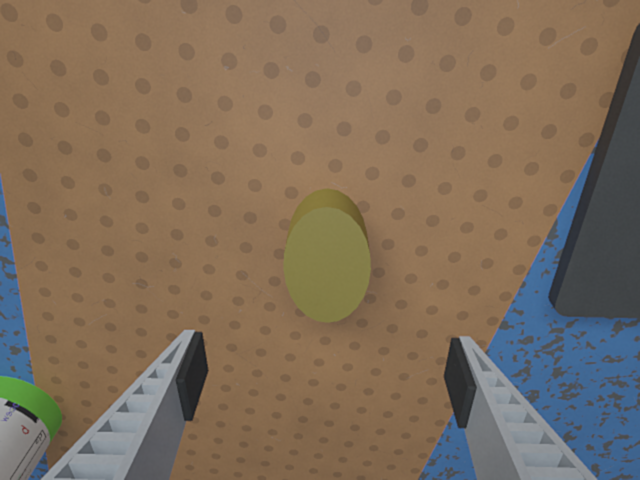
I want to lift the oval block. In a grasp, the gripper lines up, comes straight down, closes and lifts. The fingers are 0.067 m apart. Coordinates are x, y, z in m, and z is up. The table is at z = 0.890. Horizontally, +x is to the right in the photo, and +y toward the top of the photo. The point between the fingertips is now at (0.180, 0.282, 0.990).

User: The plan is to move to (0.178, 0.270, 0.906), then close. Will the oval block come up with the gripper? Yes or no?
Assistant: Yes

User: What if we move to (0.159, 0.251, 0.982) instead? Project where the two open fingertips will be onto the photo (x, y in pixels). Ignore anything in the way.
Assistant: (161, 404) and (364, 409)
